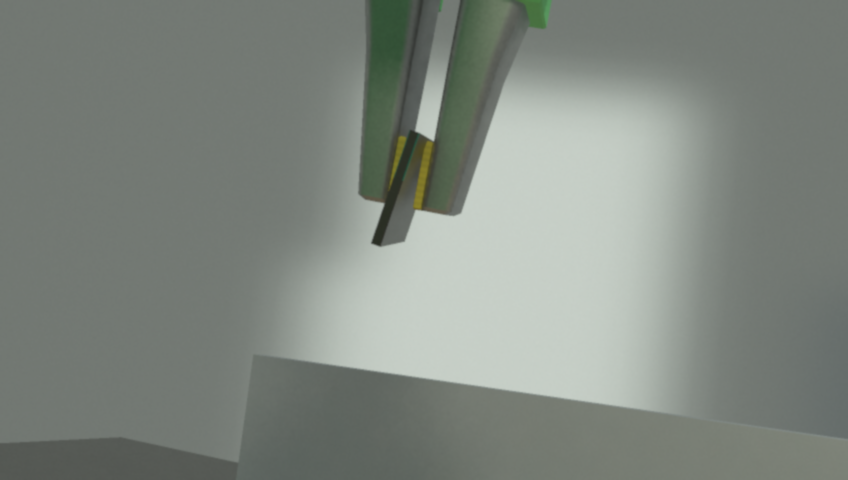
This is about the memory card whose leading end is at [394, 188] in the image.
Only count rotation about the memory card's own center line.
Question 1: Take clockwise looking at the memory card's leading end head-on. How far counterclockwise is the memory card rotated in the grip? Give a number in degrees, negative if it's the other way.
-9
